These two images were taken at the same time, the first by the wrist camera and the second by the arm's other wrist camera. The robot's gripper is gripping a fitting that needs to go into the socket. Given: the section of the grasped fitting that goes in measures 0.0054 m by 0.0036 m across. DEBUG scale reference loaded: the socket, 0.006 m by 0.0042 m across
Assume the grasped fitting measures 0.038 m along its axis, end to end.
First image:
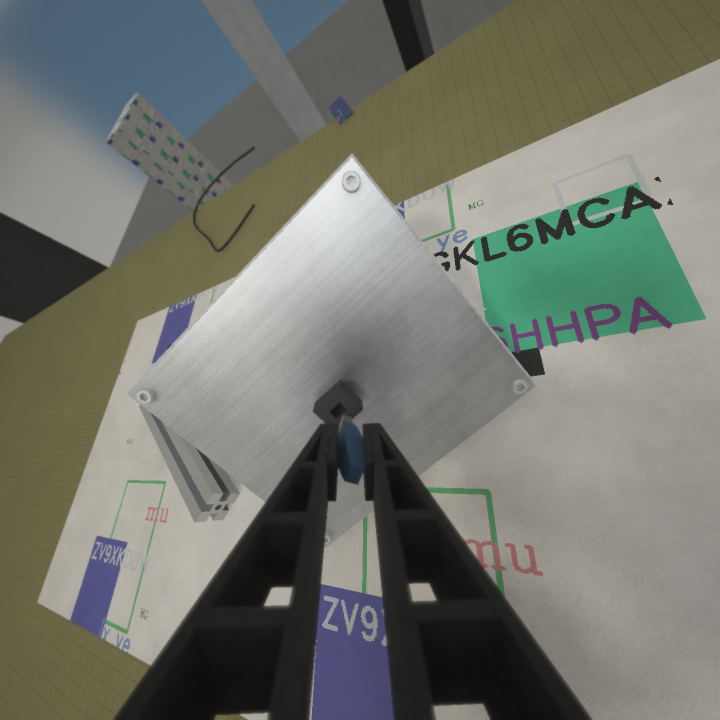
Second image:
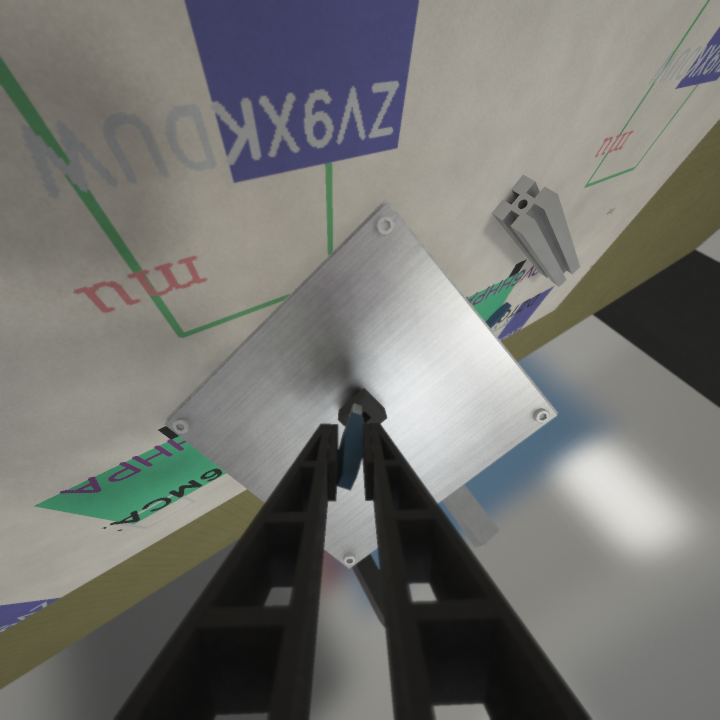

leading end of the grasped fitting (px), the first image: [345, 421]
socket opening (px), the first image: [337, 410]
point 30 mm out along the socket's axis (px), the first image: [334, 454]
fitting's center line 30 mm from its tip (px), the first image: [351, 459]
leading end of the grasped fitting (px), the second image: [355, 409]
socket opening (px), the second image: [362, 419]
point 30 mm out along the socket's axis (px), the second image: [366, 465]
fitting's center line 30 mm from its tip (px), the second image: [349, 461]
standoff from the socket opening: 1 mm
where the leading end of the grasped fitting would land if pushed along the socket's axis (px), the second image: [355, 409]
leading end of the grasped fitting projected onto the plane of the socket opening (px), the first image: [345, 420]
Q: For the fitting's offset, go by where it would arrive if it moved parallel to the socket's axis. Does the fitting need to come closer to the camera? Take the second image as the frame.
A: No.
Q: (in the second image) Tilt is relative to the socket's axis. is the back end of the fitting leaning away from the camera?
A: yes
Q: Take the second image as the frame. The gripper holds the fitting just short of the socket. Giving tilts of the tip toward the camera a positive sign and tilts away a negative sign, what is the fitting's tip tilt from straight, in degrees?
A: +5°
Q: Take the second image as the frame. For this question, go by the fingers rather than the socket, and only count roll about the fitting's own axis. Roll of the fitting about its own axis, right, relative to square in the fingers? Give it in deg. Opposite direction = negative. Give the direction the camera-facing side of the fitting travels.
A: +20
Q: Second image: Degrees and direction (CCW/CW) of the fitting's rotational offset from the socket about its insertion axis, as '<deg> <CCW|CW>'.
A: 27 CCW
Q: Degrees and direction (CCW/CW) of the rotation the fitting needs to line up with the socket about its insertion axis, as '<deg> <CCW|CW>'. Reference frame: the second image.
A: 27 CW
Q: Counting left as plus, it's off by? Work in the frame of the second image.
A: 3 mm
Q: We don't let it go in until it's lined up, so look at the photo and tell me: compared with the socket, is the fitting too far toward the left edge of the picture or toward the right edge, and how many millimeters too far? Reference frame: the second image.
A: Toward the left edge, 3 mm
